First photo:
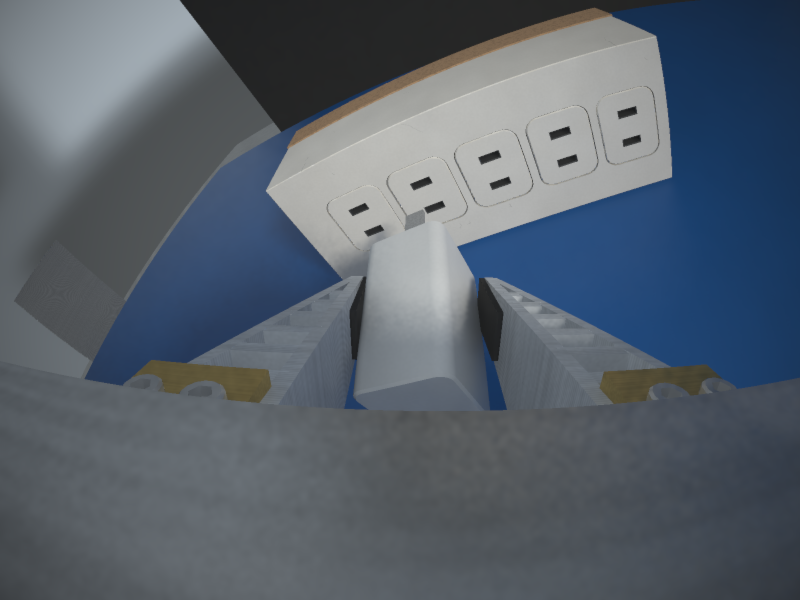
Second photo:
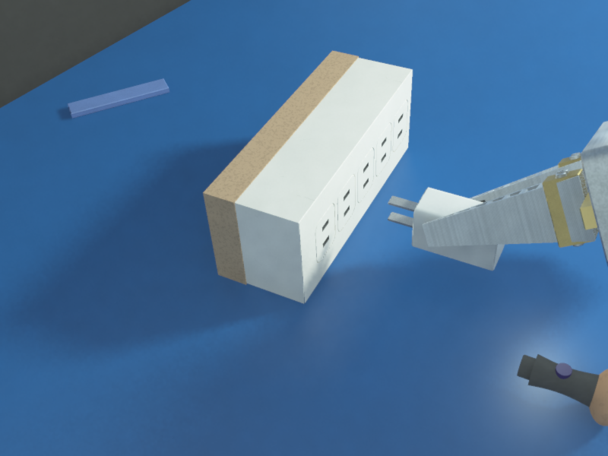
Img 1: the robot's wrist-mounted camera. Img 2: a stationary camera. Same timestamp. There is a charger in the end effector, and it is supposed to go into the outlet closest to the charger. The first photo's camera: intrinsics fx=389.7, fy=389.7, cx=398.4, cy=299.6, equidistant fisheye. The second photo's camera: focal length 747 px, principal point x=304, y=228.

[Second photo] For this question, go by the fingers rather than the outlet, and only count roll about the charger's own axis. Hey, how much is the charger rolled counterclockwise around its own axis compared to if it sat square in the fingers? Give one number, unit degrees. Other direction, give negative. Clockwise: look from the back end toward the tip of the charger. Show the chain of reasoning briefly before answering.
Across its tip, its midline runs from x=389, y=216 to x=390, y=198
Square in the fingers, that would run from x=387, y=219 to x=392, y=196
So it's rolled about 28° counterclockwise
Answer: +28
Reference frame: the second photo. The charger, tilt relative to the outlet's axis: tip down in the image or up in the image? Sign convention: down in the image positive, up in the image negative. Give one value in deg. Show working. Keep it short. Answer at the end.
Tip at x=389, y=208
20 mm back along its center line: x=422, y=217
If it were straight, that would be at x=422, y=217
The difference has a component of 0.0 px down in the image
At about 1.77 px/mm, that's 0.0 / 1.77 = 0.0 mm
Its back end leans asin(0.0 / 20) = 0° that way
Answer: 0
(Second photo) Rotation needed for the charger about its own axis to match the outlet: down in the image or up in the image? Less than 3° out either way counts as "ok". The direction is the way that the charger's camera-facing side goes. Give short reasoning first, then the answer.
Across its tip, its midline runs from x=389, y=216 to x=390, y=198
Matched to the outlet, that would run from x=389, y=217 to x=390, y=198
So it's rolled about 1° down in the image
Answer: ok
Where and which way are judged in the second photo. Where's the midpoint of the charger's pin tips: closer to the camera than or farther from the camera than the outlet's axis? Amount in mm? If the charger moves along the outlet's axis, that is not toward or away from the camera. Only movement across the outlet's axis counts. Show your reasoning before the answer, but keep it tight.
The second photo: tip at x=389, y=208, outlet at x=346, y=203
The first photo: tip at x=423, y=227, outlet at x=428, y=195
Let g be the gap along the axis, d the offset away from the second photo's camera, and s the offset downward in the second photo
s ≈ -4.5 mm
In the second photo it looks 24.6 mm out along the axis: 0.95 g + 0.32 d = 24.6
In the first photo it looks -1.9 mm across the axis (right is positive): 0.93 d - 0.36 s = -1.9
Solving: g = 27.2 mm, d = -3.8 mm
Answer: 3.8 mm closer
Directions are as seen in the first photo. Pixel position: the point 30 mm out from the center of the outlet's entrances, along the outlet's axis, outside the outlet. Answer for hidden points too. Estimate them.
x=430, y=244
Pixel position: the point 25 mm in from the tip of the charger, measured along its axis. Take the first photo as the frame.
x=424, y=281
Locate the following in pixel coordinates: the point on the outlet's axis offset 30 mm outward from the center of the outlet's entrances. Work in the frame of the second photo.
x=393, y=217
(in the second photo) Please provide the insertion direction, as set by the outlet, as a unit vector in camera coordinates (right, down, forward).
[-0.89, -0.28, 0.36]
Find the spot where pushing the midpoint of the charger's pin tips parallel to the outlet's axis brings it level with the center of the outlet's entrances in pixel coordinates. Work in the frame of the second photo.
x=346, y=195
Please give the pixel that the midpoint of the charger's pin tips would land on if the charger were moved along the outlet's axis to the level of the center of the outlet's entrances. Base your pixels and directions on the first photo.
x=422, y=184
